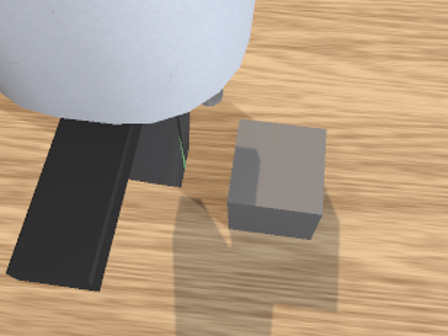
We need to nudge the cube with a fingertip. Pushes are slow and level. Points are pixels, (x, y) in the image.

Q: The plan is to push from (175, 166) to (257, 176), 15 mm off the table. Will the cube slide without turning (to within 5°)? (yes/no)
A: yes
